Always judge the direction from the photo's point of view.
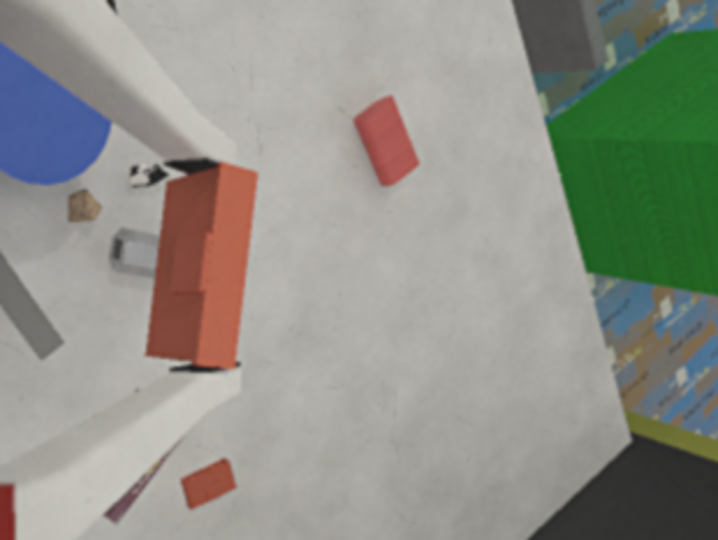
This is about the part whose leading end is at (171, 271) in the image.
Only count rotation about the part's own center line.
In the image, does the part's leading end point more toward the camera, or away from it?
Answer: away
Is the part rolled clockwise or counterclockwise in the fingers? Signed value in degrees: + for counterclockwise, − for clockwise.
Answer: -9
